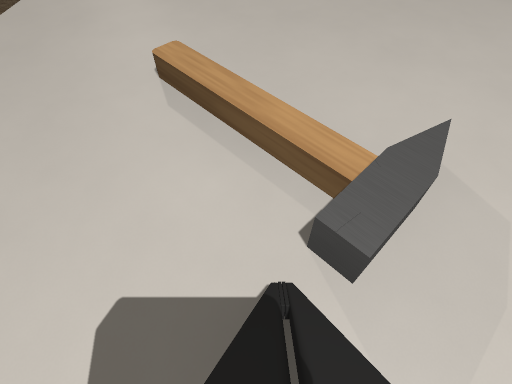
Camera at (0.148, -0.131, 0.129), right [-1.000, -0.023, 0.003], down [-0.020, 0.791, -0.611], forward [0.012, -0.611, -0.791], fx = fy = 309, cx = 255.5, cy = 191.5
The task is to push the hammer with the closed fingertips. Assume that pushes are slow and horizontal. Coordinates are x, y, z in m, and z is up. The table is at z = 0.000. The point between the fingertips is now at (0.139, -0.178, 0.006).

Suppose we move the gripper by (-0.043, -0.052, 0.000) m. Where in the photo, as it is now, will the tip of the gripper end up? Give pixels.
(363, 189)

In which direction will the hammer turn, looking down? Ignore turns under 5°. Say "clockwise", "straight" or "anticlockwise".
straight

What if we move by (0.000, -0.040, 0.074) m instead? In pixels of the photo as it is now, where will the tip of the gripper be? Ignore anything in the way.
(294, 64)
